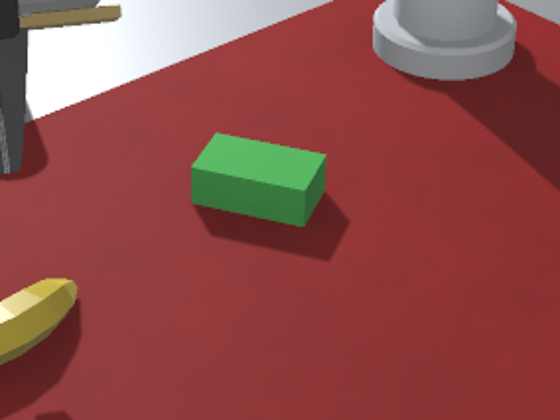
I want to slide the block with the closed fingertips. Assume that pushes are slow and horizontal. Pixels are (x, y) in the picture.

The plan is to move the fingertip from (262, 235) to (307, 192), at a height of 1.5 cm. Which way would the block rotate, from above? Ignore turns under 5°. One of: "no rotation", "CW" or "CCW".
CCW
